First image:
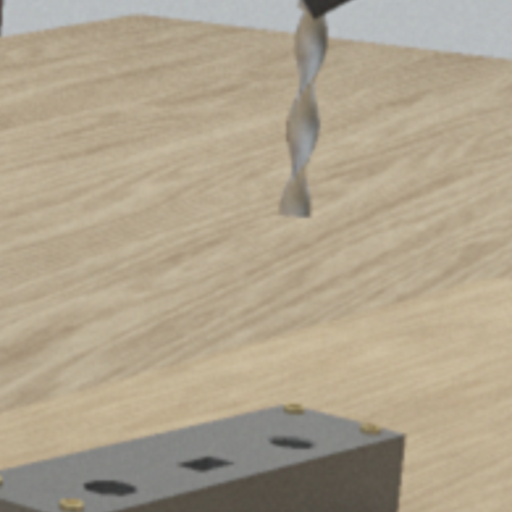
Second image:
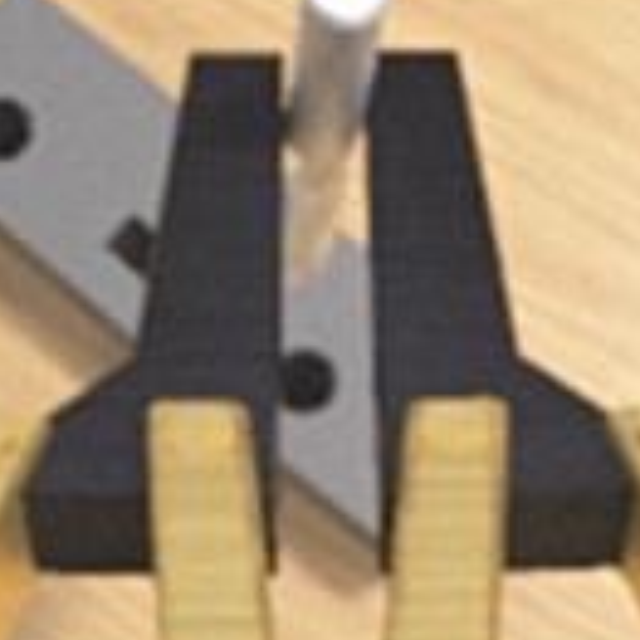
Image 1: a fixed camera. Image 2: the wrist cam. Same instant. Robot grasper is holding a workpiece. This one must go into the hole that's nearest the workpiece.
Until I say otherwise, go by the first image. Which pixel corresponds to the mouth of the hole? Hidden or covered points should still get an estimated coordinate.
(292, 442)
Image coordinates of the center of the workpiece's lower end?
(294, 216)
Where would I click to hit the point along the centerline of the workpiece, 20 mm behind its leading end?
(303, 117)
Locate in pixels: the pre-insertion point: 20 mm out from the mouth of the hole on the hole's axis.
(301, 347)
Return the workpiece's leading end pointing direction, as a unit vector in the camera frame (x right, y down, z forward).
[-0.09, 0.98, 0.16]
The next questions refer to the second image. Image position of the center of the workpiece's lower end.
(299, 257)
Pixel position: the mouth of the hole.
(303, 381)
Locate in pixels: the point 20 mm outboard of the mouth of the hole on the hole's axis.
(300, 346)
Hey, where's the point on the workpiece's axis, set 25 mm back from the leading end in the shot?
(311, 189)
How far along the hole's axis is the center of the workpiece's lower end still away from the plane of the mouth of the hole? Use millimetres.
46.7 mm
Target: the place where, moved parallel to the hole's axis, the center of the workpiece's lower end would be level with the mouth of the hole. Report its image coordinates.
(304, 353)
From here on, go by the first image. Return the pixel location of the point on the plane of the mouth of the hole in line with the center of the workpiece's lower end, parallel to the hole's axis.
(273, 440)
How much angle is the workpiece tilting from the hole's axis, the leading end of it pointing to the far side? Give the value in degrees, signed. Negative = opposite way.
-4
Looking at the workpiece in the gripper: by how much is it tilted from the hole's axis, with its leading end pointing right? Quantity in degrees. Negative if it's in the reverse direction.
0
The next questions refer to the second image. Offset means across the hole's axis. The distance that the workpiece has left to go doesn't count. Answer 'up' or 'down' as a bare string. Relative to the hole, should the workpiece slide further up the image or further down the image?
down
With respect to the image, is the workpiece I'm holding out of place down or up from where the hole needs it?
up
